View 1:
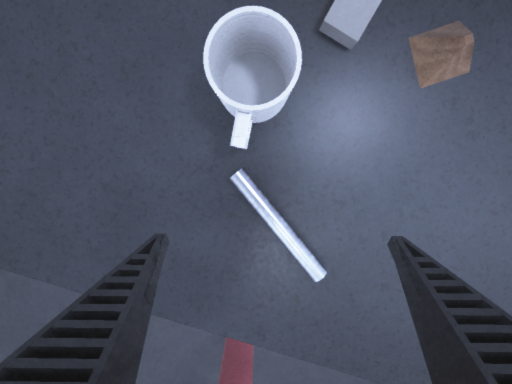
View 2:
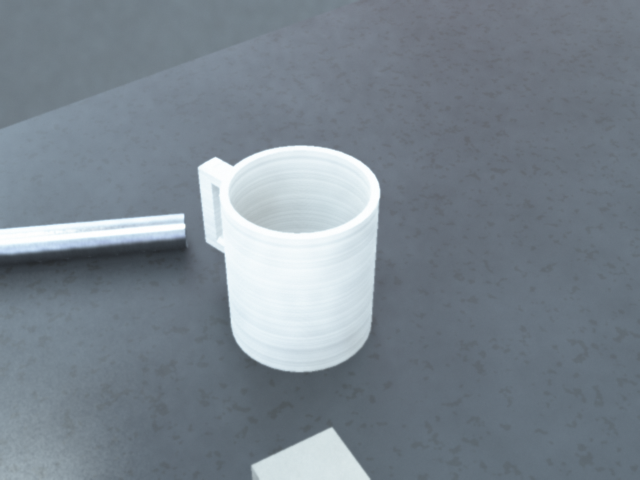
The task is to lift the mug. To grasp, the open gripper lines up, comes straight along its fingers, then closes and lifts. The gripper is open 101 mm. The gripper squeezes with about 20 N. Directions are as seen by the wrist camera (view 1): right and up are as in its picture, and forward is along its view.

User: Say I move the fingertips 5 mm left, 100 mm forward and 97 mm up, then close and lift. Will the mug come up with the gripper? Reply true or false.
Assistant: true
